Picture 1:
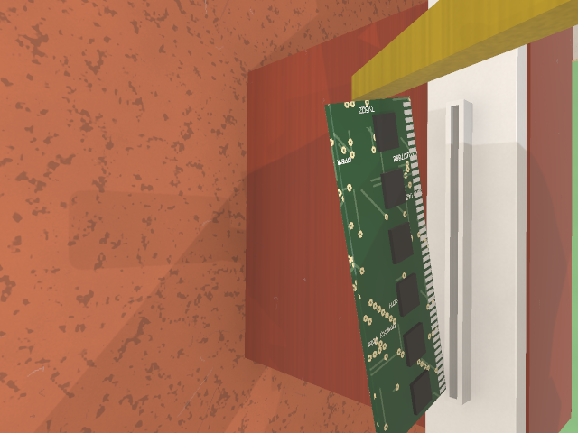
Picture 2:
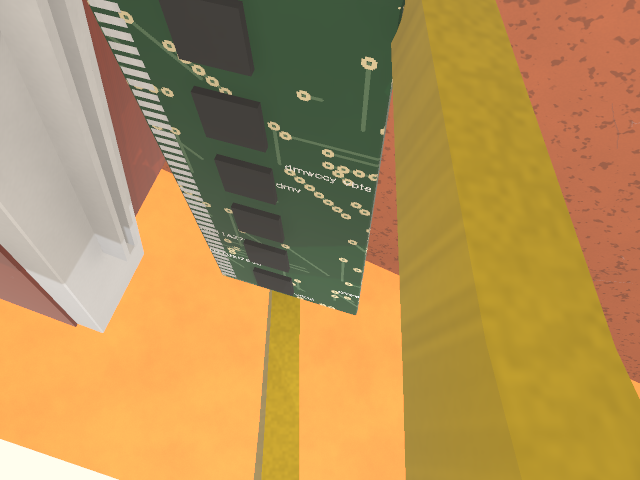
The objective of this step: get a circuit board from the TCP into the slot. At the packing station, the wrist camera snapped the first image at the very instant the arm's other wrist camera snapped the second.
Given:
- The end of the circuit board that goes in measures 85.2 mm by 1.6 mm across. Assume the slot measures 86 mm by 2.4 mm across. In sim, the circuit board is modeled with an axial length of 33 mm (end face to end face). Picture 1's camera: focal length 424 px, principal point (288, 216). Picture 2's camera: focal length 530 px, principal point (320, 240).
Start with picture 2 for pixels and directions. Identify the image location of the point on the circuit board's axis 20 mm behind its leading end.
(290, 207)
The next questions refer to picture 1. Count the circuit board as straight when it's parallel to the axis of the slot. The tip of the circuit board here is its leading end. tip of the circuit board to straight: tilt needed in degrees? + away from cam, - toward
+2°
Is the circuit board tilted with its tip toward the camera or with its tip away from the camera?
It's tilted 2° with its tip toward the camera.
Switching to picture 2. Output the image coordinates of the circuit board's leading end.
(176, 175)
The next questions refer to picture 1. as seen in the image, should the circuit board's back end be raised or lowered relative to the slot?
it should be raised.
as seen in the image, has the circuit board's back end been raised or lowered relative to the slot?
it's been lowered.
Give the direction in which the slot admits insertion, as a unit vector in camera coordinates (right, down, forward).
[0.72, 0.01, 0.69]
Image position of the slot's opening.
(453, 251)
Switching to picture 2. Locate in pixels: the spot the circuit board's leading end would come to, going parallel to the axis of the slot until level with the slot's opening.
(114, 150)
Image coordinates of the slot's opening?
(105, 162)
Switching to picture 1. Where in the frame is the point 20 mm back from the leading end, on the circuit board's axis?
(387, 274)
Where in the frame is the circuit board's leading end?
(426, 250)
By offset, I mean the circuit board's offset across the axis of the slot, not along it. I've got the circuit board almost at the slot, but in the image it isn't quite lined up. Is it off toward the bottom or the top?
top
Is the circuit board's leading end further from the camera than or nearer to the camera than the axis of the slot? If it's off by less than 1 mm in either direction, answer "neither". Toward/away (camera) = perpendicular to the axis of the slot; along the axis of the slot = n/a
Further
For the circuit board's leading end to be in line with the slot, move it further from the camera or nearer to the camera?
Nearer
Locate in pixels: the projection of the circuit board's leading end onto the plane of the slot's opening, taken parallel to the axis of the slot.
(444, 249)
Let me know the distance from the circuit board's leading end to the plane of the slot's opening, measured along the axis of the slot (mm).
10.8
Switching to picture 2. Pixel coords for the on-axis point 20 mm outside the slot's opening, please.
(222, 210)
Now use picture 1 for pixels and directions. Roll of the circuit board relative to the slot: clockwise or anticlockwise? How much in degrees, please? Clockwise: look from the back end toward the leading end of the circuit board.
0°
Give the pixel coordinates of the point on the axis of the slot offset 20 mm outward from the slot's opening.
(419, 254)
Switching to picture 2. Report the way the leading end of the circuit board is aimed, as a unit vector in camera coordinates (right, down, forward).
[-0.95, -0.27, 0.15]
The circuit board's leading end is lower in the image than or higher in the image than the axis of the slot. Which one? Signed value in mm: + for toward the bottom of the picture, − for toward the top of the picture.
-2.4
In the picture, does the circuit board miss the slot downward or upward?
It misses upward in the picture.
